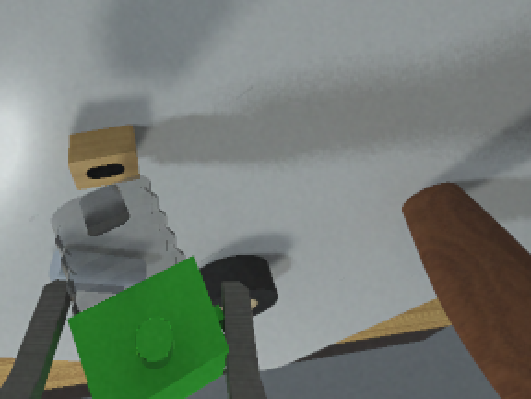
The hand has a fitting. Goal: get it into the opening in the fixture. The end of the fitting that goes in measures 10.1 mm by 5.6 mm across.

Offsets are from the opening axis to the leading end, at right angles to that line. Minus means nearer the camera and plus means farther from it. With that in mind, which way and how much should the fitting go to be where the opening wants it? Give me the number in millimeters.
+3.9 mm

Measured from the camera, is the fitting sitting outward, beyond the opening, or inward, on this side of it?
Inward

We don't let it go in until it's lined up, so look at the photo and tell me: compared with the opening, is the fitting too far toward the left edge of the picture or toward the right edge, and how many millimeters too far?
Toward the left edge, 1.8 mm

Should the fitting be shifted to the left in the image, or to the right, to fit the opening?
It should be shifted to the right.

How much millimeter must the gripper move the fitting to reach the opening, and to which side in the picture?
1.8 mm to the right

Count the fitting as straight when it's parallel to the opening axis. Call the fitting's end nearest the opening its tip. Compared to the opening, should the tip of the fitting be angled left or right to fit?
Right.

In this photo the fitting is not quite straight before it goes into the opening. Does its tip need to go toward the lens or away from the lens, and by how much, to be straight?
Toward the lens, 2°
